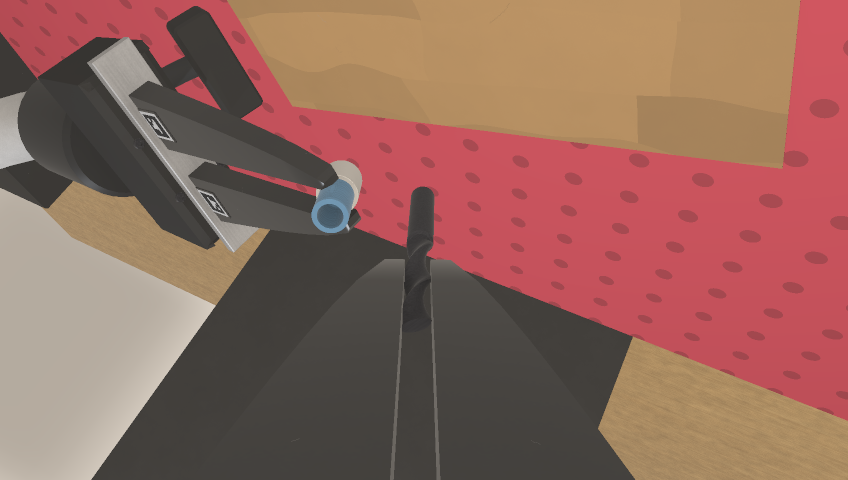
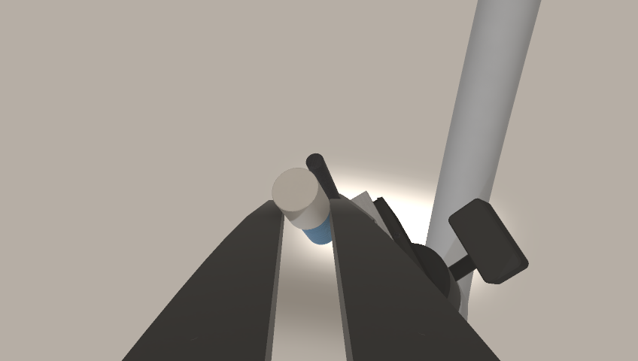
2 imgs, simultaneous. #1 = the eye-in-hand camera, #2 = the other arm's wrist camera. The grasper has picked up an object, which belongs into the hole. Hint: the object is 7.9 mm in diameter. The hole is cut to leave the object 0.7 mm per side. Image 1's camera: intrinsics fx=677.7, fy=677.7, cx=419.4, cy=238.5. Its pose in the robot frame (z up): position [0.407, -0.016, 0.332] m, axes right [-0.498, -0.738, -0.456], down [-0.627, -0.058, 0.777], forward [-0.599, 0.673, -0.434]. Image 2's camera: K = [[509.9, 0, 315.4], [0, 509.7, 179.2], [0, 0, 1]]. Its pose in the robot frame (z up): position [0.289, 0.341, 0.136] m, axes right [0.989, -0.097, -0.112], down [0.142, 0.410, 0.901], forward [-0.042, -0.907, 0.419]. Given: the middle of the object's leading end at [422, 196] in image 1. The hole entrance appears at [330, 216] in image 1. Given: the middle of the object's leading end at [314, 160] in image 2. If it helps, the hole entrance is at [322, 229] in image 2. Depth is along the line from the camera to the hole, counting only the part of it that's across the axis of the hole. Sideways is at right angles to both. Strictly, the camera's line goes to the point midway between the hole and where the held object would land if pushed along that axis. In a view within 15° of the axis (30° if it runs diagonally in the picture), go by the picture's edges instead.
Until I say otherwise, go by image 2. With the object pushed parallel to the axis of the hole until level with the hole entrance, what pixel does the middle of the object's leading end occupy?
[312, 156]

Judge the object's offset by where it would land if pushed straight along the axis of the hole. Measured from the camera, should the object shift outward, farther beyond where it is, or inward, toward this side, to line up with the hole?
Inward

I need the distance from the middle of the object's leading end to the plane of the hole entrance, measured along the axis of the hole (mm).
3.0

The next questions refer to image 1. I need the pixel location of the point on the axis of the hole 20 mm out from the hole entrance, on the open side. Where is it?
[322, 240]

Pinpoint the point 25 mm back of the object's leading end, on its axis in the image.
[420, 228]

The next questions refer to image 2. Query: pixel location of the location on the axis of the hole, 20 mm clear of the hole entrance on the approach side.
[334, 245]

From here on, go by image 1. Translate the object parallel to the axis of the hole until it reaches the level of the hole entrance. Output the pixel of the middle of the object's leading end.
[422, 193]

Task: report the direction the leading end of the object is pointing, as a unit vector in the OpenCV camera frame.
[0.03, -0.46, 0.89]

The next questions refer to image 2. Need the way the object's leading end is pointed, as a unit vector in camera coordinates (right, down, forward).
[-0.23, -0.47, -0.85]

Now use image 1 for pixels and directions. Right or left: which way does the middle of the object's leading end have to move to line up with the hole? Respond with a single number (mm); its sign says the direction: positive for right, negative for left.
-30.1

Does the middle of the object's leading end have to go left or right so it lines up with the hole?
Left
